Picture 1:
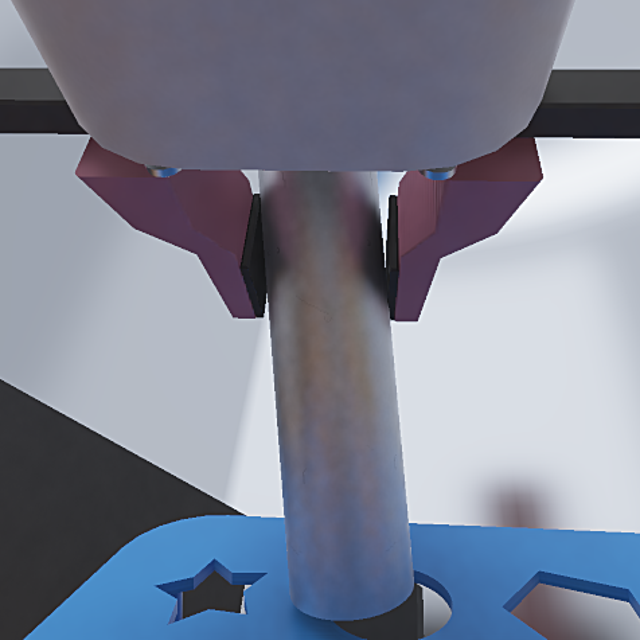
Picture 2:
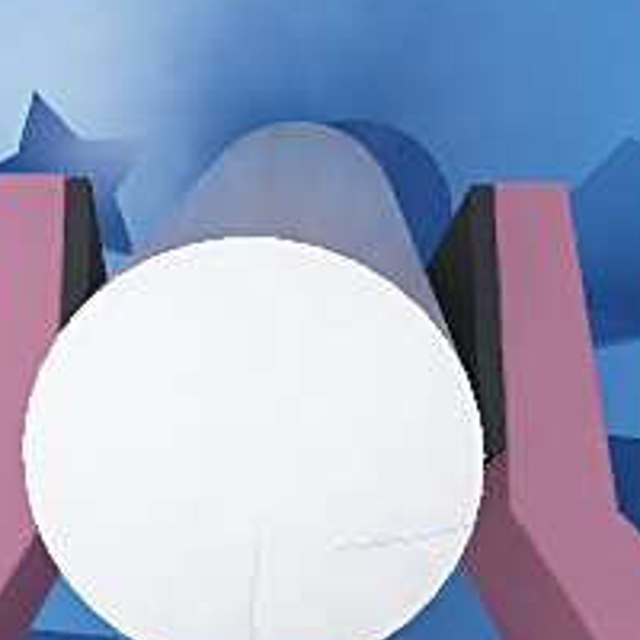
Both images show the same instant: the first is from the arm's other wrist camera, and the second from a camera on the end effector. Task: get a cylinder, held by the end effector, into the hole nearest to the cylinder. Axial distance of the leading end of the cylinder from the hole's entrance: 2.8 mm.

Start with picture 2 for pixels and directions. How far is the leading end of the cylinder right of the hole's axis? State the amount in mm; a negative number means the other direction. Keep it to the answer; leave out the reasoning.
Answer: -7
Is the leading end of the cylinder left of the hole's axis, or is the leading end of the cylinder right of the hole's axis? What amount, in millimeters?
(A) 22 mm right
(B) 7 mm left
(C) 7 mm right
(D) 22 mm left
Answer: B
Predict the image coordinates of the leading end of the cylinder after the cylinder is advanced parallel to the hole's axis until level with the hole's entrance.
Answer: (294, 219)
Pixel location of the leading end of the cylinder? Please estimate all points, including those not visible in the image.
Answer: (295, 223)
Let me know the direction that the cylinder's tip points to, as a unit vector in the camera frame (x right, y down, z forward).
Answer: [0.08, -0.29, 0.96]
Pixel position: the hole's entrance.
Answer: (351, 221)
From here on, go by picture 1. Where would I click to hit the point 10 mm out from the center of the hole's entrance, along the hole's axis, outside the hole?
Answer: (387, 547)
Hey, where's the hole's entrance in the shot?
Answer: (388, 600)
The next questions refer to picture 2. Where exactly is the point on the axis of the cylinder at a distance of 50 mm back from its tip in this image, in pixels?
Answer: (279, 310)
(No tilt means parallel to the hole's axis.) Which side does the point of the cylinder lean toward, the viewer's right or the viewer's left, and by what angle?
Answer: The viewer's right, 4°
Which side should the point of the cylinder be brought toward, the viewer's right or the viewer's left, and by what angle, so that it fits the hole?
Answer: The viewer's left, 4°
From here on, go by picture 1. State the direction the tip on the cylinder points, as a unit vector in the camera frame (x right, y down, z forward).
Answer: [0.09, 0.99, -0.07]
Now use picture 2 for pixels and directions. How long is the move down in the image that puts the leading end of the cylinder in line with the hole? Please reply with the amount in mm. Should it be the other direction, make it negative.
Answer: 0
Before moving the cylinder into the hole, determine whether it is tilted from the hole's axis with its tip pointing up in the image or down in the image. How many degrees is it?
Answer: down, 4°
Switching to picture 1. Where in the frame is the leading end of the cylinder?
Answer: (352, 584)
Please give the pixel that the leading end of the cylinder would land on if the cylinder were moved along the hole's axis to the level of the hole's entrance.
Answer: (352, 599)
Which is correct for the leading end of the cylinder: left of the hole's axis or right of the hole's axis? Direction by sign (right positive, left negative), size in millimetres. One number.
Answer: -7
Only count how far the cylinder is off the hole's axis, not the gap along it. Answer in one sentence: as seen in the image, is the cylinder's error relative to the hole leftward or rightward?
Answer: Its error is leftward.
